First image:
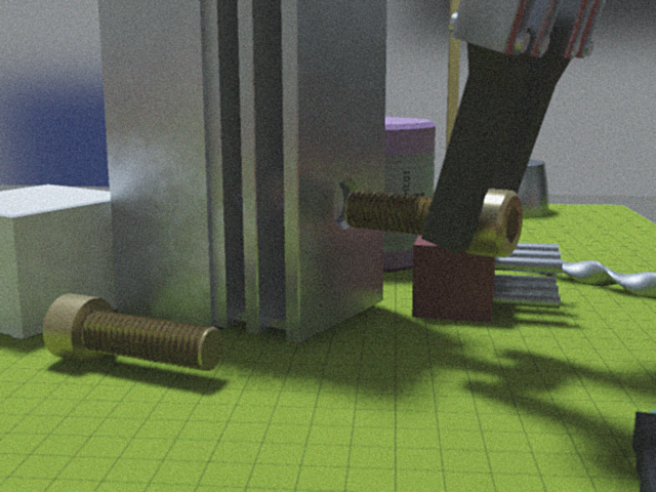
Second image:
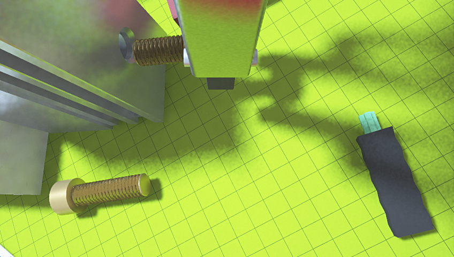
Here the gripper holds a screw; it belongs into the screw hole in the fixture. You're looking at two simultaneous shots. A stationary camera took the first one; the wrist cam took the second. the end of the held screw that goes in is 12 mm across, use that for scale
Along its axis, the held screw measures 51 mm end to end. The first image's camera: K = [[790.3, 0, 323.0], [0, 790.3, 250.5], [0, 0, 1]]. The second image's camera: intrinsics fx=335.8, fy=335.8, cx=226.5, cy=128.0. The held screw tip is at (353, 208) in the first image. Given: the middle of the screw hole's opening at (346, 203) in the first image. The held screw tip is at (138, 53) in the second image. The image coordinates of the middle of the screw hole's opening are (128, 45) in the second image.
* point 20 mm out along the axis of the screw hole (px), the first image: (403, 209)
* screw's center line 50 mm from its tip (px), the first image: (509, 224)
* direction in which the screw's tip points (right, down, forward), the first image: [-0.84, -0.12, 0.54]
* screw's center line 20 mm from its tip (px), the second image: (180, 48)
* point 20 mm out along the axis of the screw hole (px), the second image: (169, 40)
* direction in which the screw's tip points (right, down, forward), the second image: [-0.96, 0.04, 0.26]
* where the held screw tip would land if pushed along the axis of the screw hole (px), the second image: (128, 54)
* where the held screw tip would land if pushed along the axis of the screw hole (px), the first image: (339, 207)

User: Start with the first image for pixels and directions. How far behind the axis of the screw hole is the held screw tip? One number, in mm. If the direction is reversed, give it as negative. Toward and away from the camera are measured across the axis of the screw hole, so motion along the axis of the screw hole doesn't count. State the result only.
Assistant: -4.0

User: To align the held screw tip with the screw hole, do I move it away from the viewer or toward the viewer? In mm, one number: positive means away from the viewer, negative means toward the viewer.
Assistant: 4.0

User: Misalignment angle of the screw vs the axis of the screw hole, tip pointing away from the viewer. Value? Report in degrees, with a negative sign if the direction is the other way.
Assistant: 1

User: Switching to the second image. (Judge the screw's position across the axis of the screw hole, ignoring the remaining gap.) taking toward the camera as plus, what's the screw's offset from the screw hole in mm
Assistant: +1.5 mm

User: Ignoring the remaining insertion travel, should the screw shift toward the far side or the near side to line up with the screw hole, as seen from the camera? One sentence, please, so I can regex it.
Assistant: It should shift toward the far side.
